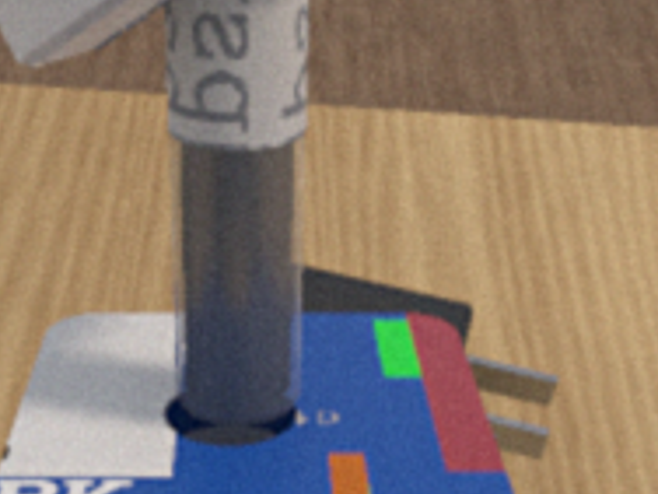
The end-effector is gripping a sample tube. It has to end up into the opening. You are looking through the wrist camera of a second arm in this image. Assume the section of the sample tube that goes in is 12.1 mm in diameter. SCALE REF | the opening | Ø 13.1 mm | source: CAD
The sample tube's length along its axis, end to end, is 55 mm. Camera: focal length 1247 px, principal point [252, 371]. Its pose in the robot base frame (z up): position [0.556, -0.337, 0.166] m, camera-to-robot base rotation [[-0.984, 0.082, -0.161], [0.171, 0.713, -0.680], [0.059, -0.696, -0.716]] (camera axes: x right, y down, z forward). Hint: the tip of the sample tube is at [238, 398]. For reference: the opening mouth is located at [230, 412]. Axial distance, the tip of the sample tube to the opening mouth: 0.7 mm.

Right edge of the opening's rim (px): [297, 412]
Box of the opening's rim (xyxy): [163, 382, 297, 446]
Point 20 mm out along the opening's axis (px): [228, 219]
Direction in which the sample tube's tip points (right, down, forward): [0.00, 0.89, 0.45]
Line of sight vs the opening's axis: 61°
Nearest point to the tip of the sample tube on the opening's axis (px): [230, 406]
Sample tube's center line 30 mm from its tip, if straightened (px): [236, 97]
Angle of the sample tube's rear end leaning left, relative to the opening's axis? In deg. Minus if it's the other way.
0
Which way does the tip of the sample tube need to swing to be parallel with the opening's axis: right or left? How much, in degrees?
0°
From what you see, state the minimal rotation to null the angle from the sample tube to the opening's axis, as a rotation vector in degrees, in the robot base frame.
[0, 0, 0]
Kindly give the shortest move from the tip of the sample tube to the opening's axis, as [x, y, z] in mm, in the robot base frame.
[1.0, 1.3, 0.5]
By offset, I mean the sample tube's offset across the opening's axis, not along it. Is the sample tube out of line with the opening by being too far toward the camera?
No
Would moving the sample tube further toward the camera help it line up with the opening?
Yes
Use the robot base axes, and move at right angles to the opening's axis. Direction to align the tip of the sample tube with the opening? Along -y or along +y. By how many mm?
+y, 1.3 mm
